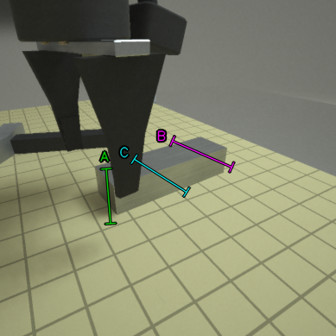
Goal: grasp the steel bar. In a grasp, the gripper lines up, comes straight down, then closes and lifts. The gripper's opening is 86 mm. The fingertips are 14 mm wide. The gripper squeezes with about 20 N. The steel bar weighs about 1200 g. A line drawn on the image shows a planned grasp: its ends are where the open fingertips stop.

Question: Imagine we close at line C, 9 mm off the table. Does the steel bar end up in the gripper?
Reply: Yes
